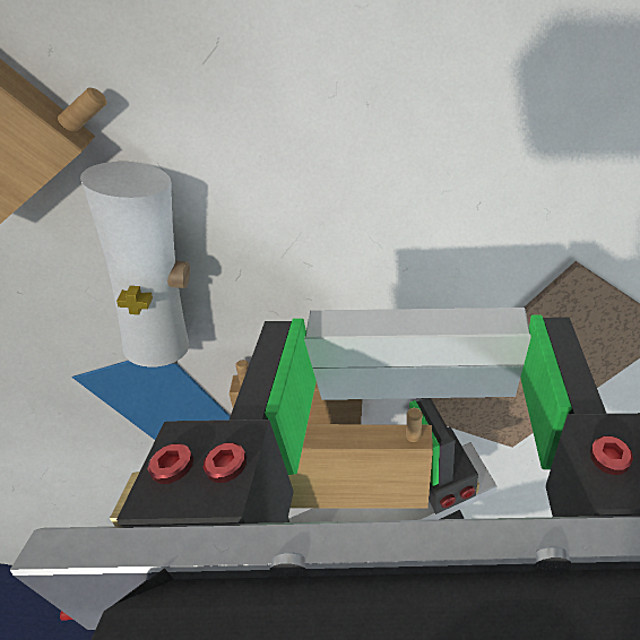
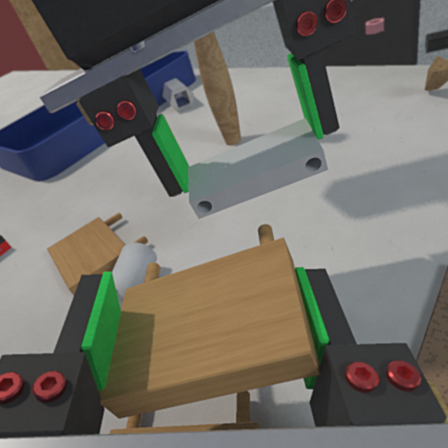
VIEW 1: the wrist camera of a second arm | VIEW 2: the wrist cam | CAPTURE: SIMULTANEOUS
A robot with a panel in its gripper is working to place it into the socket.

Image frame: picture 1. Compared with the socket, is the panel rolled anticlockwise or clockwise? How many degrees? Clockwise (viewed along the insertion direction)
0°
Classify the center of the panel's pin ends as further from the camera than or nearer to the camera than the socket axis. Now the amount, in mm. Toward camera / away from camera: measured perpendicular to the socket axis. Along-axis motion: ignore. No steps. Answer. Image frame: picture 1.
further, 6.0 mm
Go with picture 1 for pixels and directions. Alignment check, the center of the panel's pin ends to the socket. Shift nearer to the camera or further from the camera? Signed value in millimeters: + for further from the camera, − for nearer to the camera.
-6.0
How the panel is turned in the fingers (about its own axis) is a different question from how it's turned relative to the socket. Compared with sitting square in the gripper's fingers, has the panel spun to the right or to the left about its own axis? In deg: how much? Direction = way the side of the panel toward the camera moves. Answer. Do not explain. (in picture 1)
left, 23°
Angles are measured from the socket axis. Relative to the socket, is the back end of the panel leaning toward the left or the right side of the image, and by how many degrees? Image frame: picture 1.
Toward the left side, 3 degrees
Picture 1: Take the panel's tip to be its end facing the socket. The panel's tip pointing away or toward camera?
away
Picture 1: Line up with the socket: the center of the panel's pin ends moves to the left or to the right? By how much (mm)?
right, 20.5 mm
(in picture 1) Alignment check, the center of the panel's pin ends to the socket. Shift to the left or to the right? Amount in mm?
right, 20.5 mm
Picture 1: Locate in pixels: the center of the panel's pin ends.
(344, 412)
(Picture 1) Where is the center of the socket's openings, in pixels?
(418, 384)
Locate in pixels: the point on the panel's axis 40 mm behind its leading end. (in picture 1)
(353, 482)
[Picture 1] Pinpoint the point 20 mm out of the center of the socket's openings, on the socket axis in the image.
(419, 423)
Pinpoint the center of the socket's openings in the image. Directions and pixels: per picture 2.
(257, 186)
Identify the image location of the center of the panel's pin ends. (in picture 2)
(207, 248)
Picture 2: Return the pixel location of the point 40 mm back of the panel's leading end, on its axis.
(204, 353)
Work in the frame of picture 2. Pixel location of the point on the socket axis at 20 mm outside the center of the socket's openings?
(267, 223)
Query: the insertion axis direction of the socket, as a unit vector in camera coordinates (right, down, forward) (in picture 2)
[-0.06, -0.69, 0.72]
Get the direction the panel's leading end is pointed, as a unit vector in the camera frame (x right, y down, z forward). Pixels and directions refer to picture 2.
[0.01, -0.64, 0.77]
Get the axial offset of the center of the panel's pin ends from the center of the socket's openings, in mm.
18.1 mm
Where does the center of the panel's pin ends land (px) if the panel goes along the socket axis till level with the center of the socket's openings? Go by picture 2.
(204, 213)
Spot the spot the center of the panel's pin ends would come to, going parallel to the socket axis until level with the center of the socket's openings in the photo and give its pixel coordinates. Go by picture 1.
(336, 376)
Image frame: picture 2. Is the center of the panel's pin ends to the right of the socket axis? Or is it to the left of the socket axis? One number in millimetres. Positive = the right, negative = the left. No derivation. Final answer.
-19.9
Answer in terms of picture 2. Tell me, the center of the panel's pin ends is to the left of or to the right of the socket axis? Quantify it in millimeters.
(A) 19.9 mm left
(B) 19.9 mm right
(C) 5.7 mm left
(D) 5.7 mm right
A
